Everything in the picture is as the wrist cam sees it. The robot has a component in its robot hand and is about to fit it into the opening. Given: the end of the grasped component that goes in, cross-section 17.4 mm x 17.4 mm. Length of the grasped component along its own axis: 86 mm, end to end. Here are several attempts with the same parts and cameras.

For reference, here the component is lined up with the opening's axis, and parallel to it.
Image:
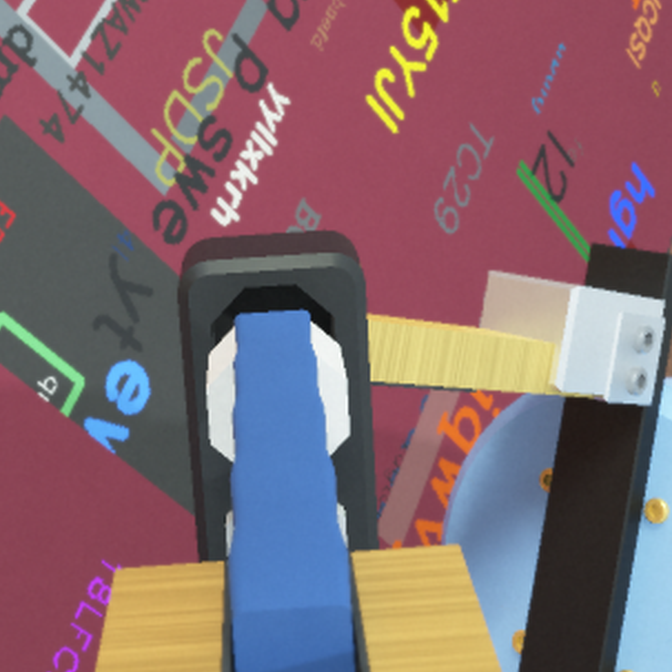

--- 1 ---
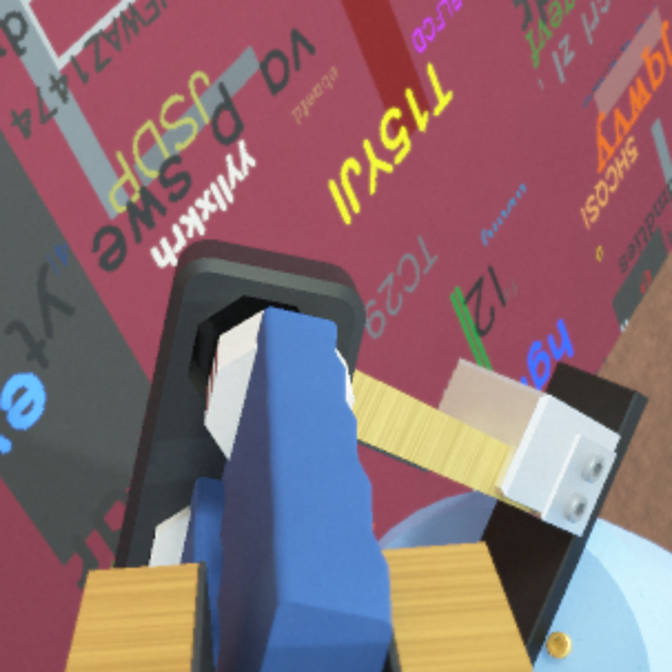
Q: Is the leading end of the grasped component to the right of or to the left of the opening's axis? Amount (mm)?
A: 3 mm right

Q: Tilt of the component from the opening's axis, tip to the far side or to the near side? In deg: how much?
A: 3° to the near side

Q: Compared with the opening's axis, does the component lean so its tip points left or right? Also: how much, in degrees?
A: 1° right

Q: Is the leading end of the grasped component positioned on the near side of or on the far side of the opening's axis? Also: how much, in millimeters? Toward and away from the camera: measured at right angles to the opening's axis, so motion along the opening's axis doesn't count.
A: 1 mm to the far side

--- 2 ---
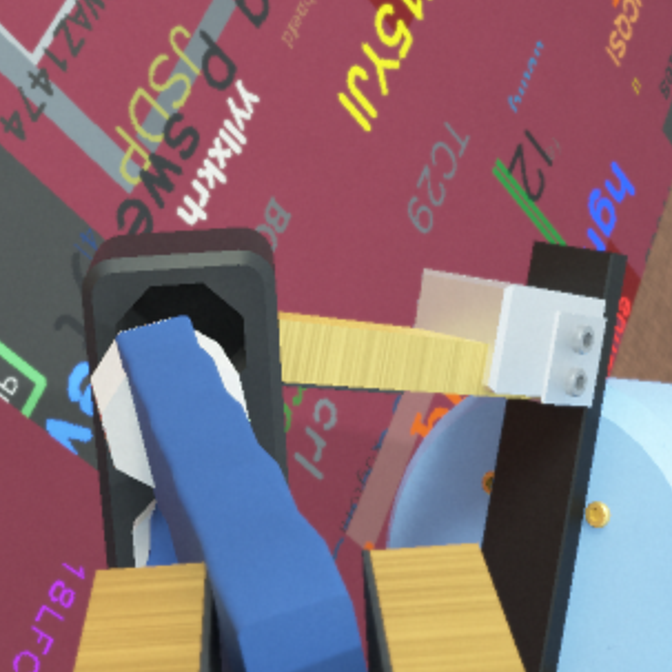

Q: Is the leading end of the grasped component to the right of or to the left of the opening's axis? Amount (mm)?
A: 2 mm left

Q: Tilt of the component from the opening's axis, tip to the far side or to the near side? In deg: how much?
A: 3° to the far side

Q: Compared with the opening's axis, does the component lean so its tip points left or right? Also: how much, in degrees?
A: 11° left

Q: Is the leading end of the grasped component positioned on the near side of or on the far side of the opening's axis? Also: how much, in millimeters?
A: 3 mm to the far side

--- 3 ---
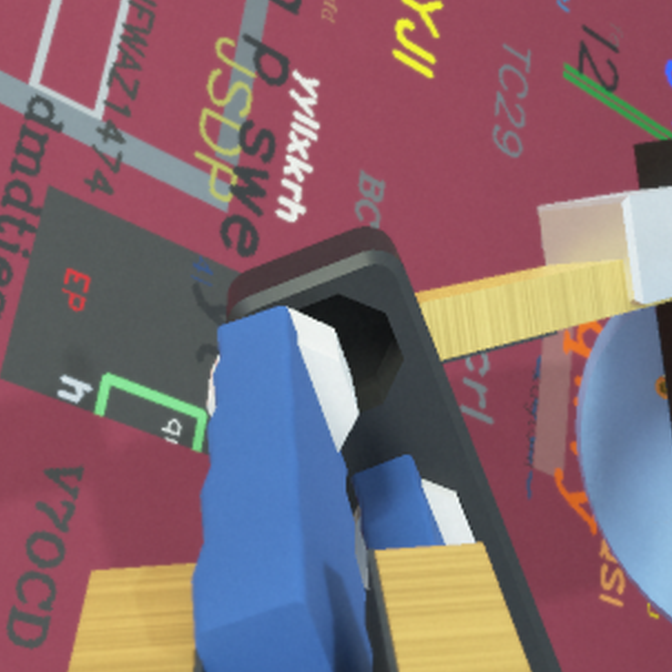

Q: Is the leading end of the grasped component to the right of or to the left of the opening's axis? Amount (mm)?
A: 8 mm left

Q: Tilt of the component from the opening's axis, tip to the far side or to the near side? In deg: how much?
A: 1° to the far side

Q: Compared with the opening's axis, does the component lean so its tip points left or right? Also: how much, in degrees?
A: 1° right

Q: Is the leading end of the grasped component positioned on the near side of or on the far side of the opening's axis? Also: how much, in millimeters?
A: 3 mm to the near side

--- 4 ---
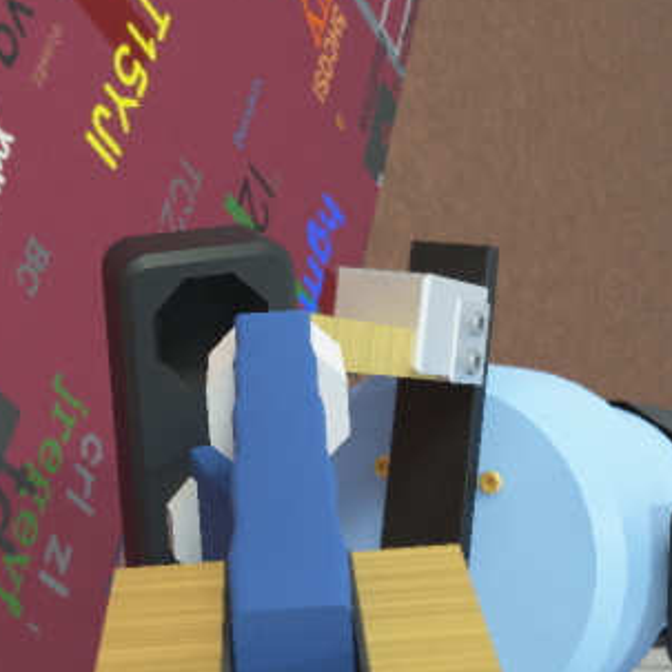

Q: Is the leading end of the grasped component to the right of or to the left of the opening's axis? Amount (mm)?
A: 3 mm right

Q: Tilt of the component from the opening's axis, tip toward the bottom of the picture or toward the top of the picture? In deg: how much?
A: 2° up

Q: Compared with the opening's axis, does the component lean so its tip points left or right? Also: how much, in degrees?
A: 15° right

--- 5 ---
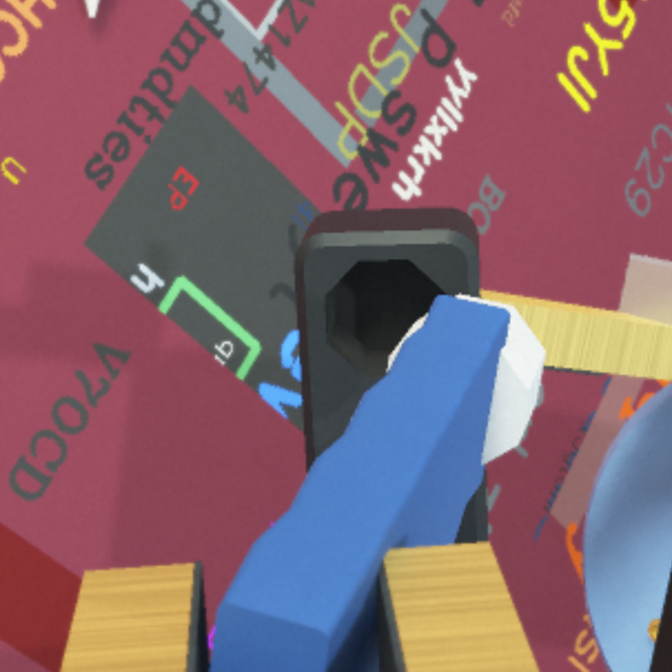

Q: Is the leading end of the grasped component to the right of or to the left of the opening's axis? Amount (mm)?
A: 13 mm right

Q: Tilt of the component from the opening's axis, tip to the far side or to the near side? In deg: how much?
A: 2° to the near side

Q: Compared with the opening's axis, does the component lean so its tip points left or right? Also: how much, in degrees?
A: 11° right

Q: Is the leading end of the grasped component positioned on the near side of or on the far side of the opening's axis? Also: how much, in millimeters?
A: 2 mm to the near side

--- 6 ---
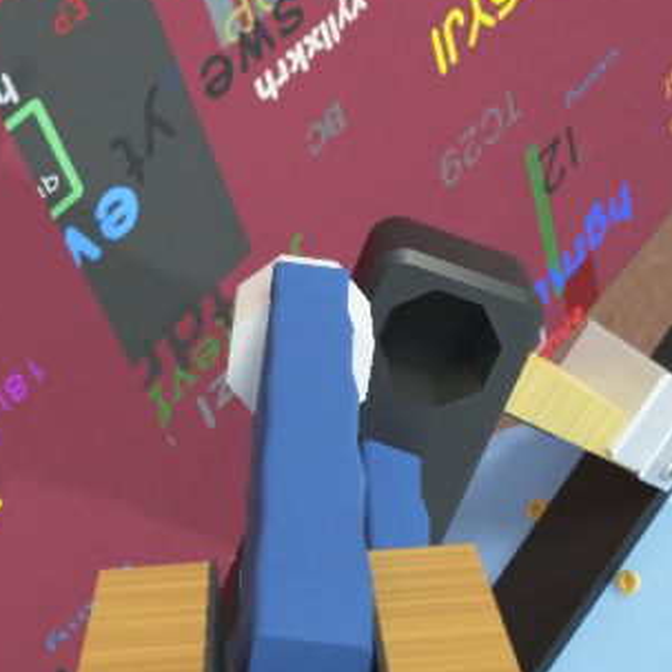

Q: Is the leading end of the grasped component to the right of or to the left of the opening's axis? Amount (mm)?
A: 18 mm left

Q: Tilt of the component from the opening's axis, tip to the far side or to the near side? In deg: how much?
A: 0°

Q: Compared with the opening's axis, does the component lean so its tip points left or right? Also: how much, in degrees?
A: 0°

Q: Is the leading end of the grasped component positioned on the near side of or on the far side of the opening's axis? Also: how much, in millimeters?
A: 14 mm to the near side

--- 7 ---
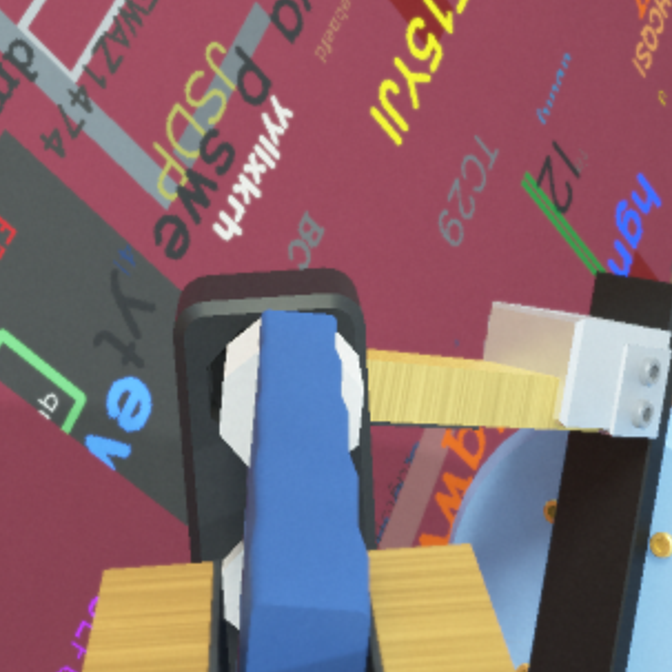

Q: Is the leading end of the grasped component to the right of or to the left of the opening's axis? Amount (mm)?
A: 3 mm right

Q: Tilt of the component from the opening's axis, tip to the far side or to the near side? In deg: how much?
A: 0°

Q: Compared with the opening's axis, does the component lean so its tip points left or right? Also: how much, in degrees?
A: 1° right

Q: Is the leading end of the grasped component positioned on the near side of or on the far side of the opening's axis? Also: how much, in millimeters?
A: 4 mm to the near side
